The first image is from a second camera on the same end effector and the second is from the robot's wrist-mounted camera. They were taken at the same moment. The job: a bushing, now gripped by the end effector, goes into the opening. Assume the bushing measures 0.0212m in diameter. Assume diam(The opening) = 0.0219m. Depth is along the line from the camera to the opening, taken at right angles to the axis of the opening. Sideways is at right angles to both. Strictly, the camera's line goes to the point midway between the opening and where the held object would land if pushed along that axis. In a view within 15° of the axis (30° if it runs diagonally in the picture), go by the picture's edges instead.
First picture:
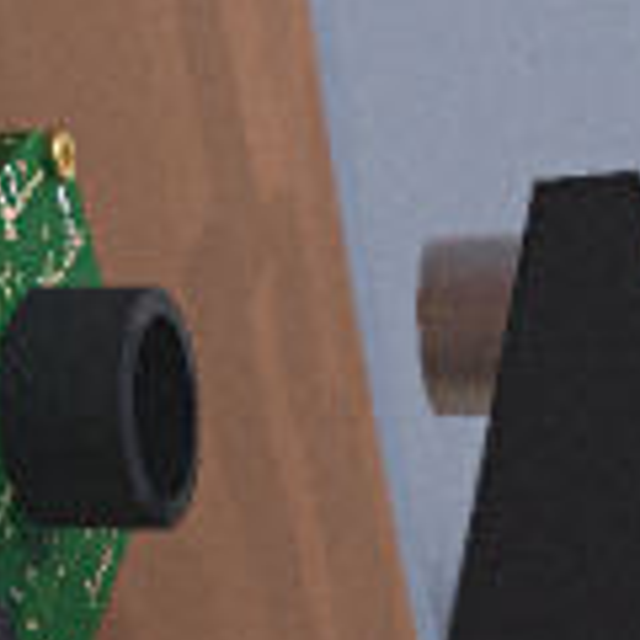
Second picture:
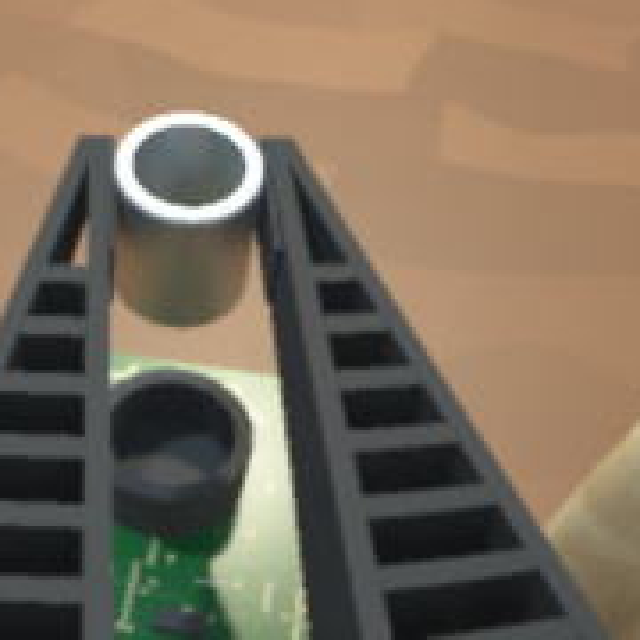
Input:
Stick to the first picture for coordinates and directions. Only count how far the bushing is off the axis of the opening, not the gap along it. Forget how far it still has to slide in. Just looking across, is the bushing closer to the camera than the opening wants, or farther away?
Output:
farther away
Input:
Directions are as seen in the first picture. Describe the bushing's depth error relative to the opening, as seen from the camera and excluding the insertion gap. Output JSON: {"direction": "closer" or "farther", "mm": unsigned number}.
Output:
{"direction": "farther", "mm": 7.4}
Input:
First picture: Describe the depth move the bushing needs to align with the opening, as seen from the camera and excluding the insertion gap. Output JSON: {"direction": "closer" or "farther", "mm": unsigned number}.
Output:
{"direction": "closer", "mm": 7.4}
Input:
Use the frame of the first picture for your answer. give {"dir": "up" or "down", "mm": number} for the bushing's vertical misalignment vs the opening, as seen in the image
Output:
{"dir": "up", "mm": 8.4}
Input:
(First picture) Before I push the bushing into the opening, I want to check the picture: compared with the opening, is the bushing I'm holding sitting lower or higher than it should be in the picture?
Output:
higher
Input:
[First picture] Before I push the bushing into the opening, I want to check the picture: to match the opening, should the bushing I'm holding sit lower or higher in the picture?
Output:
lower
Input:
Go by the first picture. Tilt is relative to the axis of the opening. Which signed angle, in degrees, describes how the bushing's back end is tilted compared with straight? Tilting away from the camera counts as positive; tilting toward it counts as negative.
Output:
-3°
